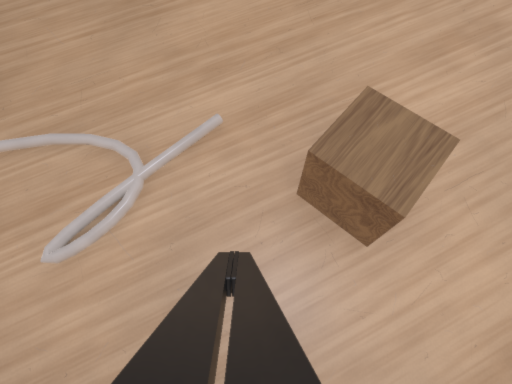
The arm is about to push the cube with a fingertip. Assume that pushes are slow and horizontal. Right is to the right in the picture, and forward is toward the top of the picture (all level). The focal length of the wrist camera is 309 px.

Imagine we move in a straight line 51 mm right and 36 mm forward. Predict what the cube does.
It slides along with almost no turn.

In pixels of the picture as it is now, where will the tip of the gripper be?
[350, 177]

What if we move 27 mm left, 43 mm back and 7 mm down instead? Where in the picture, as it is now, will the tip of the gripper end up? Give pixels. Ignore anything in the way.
[160, 380]
